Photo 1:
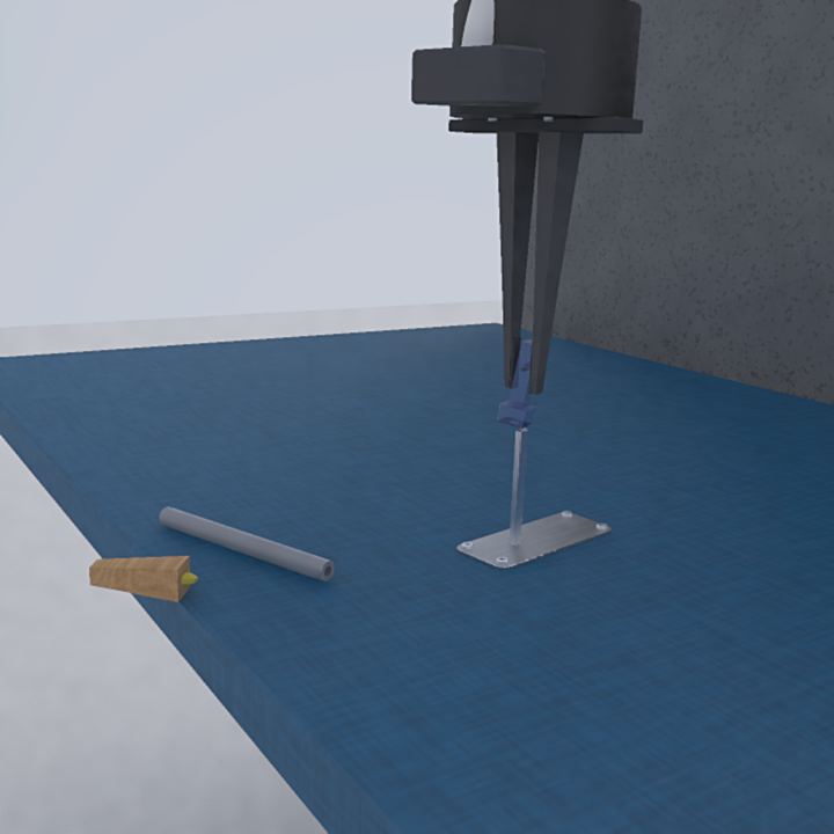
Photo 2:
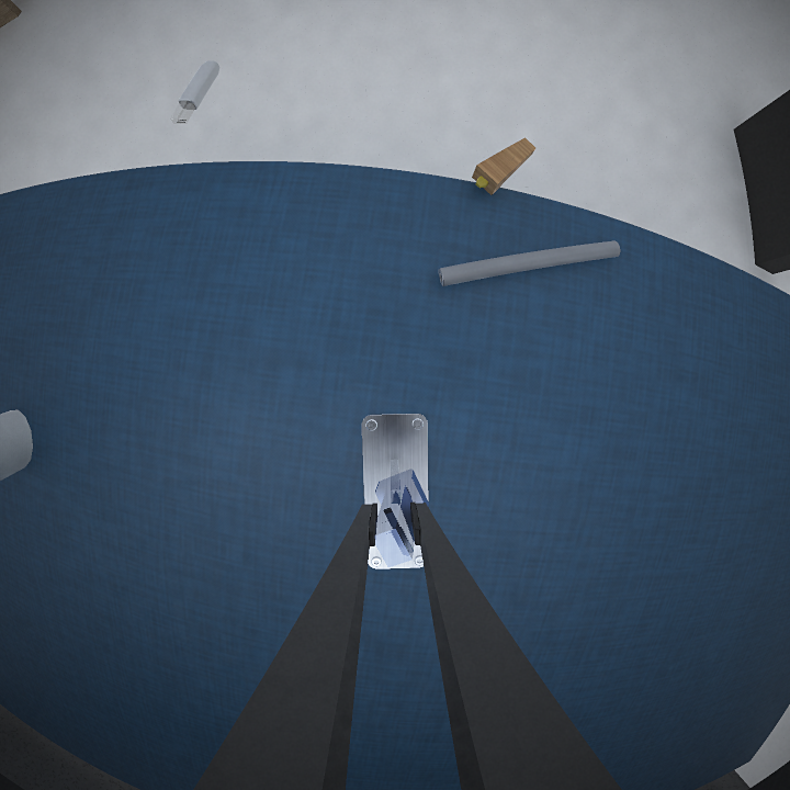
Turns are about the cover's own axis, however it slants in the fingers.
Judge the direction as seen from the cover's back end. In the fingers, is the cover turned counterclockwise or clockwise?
Counterclockwise

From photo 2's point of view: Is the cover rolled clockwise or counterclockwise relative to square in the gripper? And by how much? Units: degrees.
24° counterclockwise

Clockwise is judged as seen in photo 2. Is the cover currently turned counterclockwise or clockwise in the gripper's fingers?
Counterclockwise
